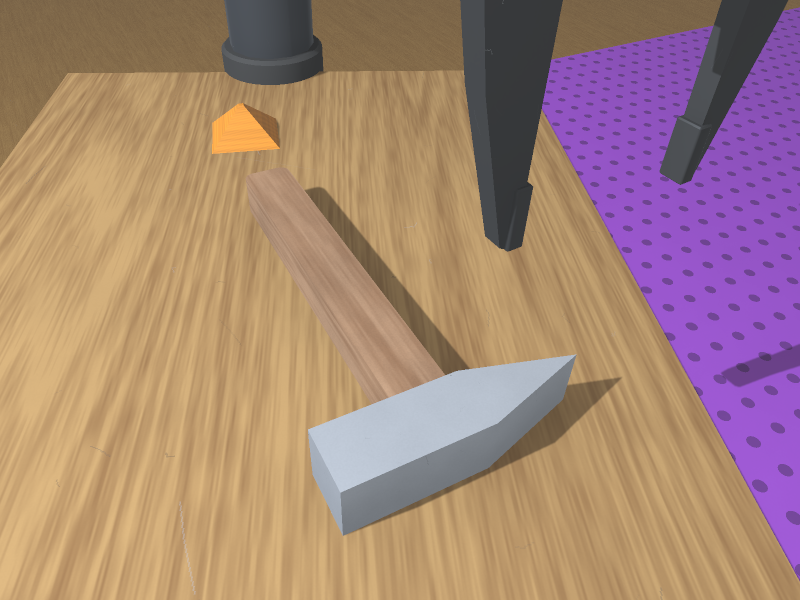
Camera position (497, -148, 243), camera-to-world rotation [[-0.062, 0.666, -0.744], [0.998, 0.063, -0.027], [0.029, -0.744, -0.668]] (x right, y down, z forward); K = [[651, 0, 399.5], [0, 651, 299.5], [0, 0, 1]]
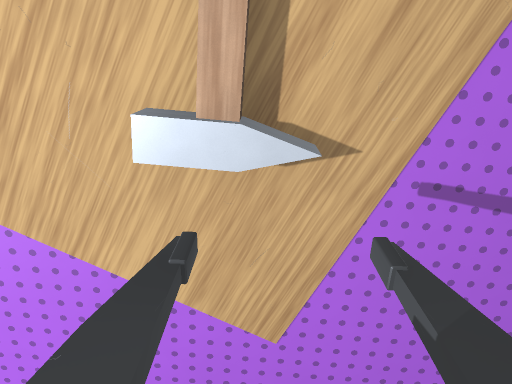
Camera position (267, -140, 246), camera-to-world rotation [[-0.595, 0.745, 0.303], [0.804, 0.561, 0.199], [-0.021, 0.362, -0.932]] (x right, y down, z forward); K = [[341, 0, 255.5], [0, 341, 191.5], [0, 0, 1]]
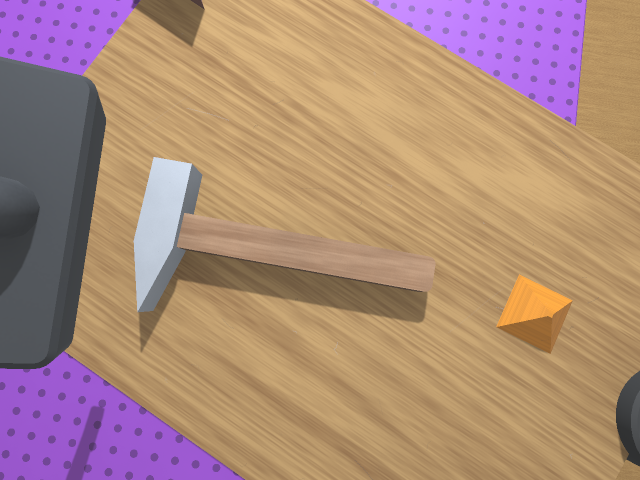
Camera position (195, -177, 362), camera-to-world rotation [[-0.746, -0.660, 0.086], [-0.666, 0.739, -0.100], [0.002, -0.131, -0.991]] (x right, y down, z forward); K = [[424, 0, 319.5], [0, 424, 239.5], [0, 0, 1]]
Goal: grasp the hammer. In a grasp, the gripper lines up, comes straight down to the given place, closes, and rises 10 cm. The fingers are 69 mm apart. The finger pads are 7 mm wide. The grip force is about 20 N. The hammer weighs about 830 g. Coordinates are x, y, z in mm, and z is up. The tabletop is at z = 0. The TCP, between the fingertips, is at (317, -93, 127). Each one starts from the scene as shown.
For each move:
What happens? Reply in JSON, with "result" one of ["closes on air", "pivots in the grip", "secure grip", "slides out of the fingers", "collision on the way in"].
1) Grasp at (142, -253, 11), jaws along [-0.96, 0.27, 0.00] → {"result": "slides out of the fingers"}
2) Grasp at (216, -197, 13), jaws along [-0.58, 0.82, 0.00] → {"result": "pivots in the grip"}
